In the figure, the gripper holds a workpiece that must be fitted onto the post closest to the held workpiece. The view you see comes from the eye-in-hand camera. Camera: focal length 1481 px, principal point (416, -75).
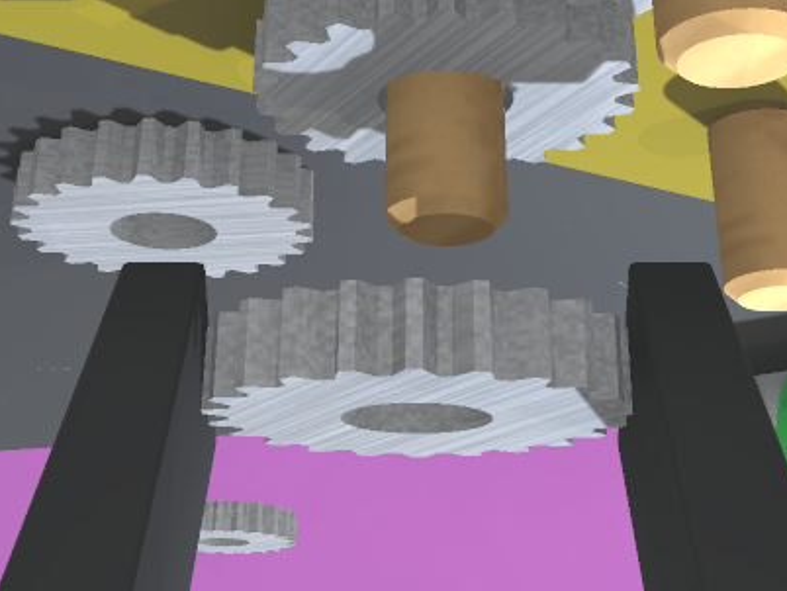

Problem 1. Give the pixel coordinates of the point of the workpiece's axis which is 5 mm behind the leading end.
(417, 387)

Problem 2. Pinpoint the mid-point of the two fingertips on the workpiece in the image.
(416, 357)

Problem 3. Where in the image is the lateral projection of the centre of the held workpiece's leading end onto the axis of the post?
(447, 334)

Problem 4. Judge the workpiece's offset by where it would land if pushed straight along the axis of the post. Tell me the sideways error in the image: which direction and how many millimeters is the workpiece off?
Left, 3.1 mm

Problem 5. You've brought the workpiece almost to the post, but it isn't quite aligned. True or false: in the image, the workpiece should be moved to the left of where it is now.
False

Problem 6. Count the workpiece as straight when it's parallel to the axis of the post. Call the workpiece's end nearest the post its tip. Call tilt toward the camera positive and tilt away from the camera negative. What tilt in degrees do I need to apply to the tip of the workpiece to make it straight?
-2°

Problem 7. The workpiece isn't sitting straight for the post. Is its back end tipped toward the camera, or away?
Away
